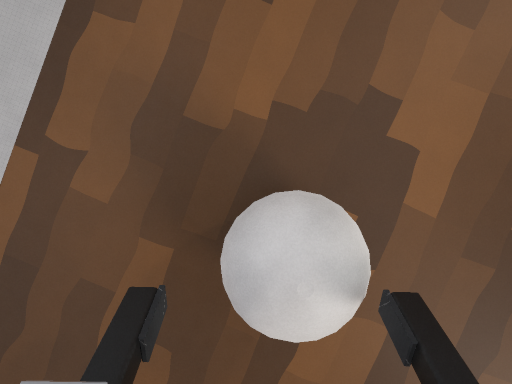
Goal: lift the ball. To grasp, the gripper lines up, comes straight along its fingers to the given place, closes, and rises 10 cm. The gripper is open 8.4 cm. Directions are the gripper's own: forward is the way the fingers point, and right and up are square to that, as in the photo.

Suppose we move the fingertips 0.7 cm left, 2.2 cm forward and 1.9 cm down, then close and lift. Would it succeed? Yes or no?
No

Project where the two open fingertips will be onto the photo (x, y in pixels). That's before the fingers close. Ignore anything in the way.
(166, 294) and (341, 297)

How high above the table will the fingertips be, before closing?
2.8 cm

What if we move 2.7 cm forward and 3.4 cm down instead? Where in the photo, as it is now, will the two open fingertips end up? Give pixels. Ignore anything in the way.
(185, 310) and (349, 313)

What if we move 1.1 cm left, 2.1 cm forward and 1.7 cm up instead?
(149, 231) and (344, 235)

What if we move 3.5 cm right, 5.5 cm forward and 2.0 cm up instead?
(256, 193) and (415, 197)

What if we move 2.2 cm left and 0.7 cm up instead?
(106, 281) and (325, 285)

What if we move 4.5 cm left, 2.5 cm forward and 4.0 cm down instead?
(96, 321) and (260, 324)
